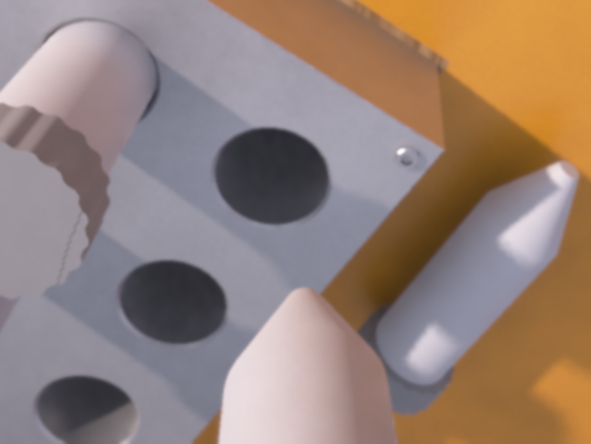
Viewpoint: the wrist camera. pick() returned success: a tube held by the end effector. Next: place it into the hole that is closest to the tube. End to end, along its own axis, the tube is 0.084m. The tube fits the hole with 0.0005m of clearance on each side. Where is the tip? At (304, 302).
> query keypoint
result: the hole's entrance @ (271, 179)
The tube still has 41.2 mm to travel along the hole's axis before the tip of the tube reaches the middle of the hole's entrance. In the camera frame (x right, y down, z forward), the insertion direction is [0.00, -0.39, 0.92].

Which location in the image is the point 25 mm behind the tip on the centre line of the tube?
(307, 420)
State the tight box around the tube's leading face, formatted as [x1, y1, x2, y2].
[286, 287, 321, 317]
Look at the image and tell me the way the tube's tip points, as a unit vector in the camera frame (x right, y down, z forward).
[-0.12, -0.31, 0.94]
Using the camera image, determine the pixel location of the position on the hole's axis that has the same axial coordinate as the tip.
(236, 323)
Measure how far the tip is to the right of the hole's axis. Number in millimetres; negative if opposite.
10
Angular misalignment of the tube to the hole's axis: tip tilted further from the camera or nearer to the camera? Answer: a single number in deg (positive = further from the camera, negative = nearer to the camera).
6
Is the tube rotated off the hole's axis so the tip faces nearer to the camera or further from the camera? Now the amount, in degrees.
further, 6°
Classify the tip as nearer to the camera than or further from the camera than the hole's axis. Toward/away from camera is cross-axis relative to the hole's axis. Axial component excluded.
nearer
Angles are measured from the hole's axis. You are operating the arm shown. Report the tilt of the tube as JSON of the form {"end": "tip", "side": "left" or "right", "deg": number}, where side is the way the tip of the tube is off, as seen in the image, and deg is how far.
{"end": "tip", "side": "left", "deg": 6}
